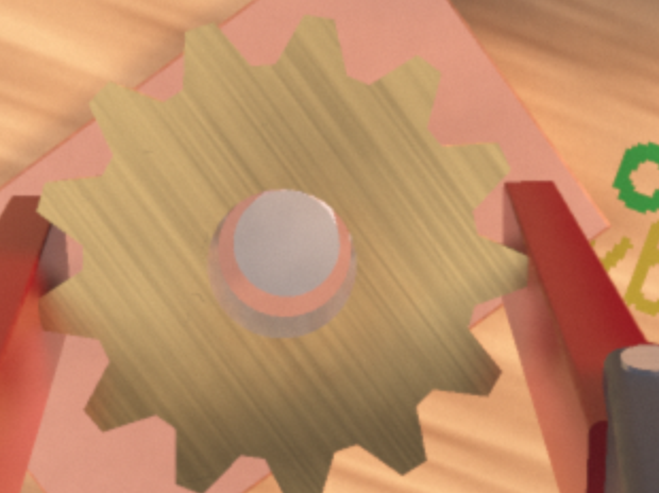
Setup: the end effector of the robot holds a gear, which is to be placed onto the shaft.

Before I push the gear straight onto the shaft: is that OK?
Yes. It's lined up and straight, so slide it straight on.

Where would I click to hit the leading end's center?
(284, 250)

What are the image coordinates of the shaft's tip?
(286, 243)

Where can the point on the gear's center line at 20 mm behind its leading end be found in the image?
(282, 264)

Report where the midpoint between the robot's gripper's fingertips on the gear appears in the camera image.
(286, 249)

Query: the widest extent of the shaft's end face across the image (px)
106 px

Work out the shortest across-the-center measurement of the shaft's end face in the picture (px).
105 px

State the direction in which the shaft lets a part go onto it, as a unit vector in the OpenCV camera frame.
[-0.04, -0.10, 0.99]

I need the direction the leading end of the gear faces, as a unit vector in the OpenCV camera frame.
[-0.04, -0.11, 0.99]

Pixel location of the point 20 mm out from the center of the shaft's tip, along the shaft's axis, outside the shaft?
(283, 255)

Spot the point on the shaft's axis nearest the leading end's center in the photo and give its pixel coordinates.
(284, 250)

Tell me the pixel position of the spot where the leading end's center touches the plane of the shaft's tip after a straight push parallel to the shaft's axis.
(286, 243)
